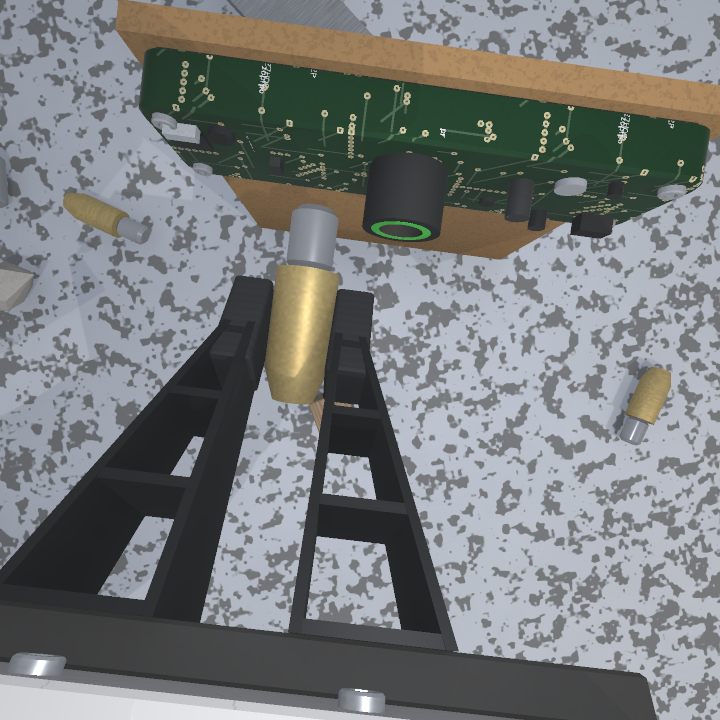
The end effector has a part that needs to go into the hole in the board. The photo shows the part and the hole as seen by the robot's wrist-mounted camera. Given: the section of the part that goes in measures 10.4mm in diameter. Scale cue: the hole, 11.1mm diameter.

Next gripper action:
Move the part 20.5 mm to the right and 11.7 mm further from the camera. Then slide it straight in.
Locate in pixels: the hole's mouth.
(400, 231)
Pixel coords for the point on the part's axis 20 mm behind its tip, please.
(305, 298)
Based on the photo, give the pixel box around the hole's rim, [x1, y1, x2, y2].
[379, 224, 422, 237]
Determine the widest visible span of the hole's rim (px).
44 px
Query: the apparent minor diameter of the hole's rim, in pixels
13 px
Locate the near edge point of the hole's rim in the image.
(403, 224)
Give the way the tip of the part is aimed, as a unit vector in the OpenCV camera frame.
[0.13, -0.99, -0.04]
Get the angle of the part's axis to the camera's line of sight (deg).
73 degrees
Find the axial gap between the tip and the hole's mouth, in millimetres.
1.1 mm
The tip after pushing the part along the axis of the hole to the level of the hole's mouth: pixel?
(317, 204)
